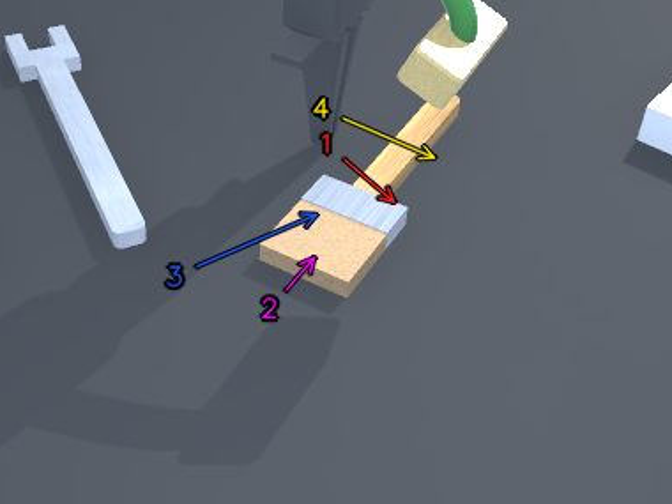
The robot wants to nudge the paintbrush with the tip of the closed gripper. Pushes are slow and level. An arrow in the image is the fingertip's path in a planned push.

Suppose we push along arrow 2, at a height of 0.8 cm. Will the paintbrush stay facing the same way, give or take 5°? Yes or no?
Yes
